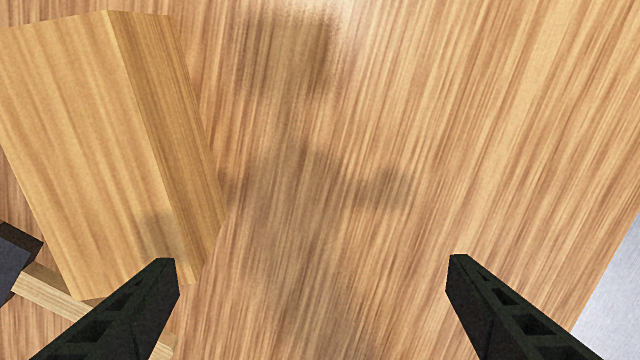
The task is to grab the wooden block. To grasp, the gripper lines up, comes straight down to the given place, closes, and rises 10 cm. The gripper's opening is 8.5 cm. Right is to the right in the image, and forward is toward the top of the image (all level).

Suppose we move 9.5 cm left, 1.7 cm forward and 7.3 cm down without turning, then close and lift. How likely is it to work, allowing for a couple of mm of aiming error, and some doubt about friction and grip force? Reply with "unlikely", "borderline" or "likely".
likely

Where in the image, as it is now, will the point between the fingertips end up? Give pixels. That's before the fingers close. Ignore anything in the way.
(108, 155)

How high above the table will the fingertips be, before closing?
4.9 cm

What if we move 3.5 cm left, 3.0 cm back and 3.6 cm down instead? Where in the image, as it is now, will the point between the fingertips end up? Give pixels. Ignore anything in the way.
(232, 286)

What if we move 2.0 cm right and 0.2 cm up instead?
(377, 277)

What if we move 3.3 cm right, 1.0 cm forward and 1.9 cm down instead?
(405, 217)

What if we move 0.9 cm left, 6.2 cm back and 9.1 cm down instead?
(296, 275)
